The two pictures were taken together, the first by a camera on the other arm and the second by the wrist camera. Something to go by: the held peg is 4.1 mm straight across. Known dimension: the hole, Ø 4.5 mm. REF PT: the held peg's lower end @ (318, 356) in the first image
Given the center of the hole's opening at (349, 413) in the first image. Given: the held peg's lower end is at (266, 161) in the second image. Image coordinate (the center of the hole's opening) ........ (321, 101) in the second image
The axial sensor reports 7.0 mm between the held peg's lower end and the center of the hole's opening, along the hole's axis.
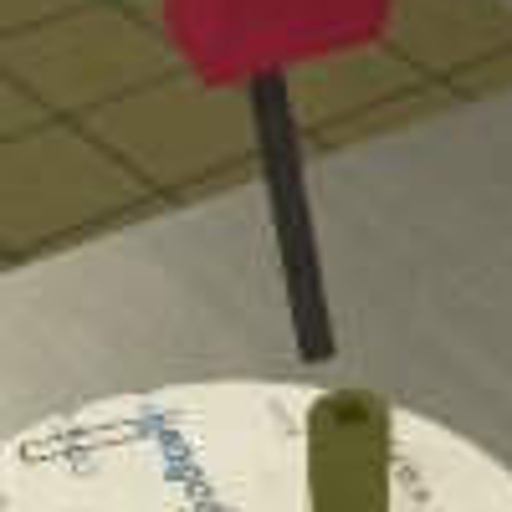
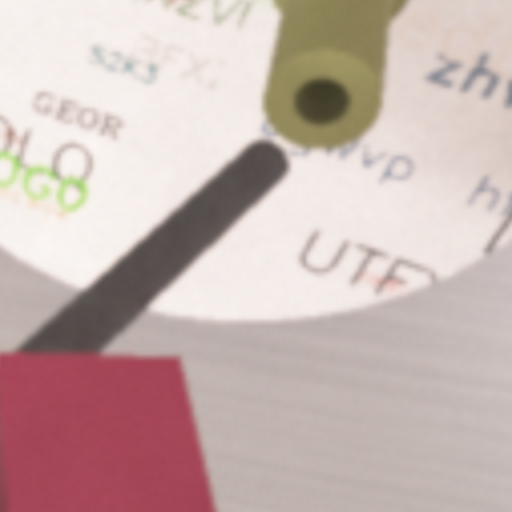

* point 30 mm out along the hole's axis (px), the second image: (285, 327)
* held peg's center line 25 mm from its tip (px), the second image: (101, 311)
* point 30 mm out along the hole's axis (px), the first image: (350, 194)
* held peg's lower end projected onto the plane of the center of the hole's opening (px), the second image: (275, 117)
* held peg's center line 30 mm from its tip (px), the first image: (269, 100)
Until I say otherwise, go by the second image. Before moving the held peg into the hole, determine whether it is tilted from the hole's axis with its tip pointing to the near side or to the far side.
far side
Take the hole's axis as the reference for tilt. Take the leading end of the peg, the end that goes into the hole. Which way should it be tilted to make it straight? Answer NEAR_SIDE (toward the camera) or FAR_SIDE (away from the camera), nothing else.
NEAR_SIDE
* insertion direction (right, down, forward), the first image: [-0.02, 0.76, 0.65]
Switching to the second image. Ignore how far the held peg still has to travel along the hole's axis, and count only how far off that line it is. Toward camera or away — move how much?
2.0 mm toward the camera.
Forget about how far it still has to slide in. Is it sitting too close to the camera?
No
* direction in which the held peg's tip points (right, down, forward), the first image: [0.16, 0.91, 0.37]
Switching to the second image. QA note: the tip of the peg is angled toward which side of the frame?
Right
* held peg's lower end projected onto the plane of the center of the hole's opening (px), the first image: (318, 404)
